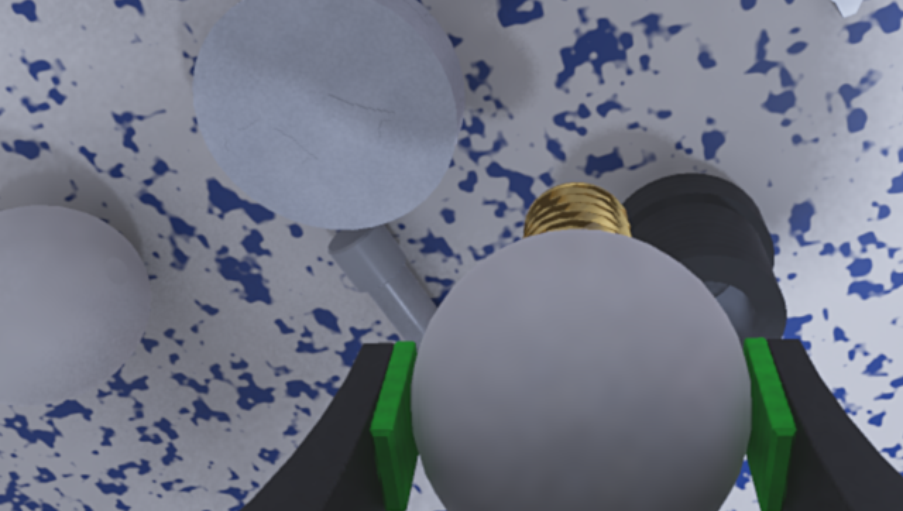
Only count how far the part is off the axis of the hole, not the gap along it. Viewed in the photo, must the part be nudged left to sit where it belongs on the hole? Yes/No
No

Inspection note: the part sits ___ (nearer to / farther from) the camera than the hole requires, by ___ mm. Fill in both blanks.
Nearer to, 25 mm

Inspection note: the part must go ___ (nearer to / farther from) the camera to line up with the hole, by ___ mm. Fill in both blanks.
Farther from, 25 mm

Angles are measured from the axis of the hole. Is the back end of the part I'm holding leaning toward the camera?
Yes.

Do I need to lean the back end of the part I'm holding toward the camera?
No.

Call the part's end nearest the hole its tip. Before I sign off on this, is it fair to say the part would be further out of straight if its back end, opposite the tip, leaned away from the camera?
No
